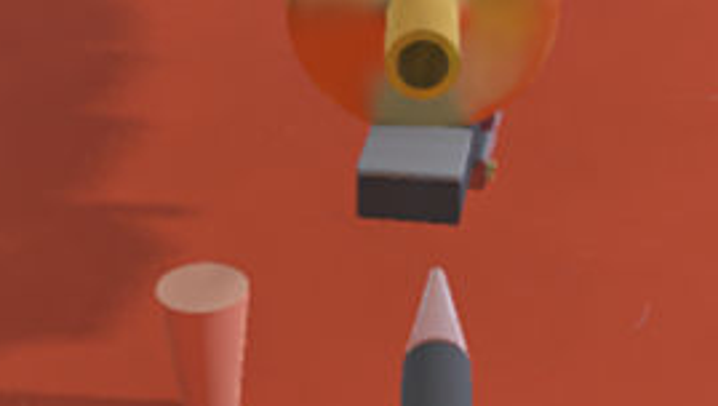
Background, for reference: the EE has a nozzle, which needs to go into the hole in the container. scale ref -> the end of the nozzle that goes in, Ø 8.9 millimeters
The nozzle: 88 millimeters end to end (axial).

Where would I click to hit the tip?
[436, 273]
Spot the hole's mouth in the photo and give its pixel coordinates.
[422, 65]
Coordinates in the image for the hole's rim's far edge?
[423, 89]
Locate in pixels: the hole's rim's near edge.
[422, 40]
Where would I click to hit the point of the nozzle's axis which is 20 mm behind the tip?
[436, 349]
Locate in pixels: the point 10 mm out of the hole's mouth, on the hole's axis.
[422, 87]
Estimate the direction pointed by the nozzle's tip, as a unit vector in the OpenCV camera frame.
[0.02, -0.50, 0.87]
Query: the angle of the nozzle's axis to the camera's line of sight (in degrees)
31
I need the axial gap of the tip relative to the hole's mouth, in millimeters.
64.8
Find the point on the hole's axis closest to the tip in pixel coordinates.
[424, 238]
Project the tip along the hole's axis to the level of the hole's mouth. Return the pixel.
[432, 94]
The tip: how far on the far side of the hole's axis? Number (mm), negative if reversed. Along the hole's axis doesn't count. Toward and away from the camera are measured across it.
5.9
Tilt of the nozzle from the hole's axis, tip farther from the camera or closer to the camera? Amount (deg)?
1° closer
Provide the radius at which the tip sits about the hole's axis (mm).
6.1
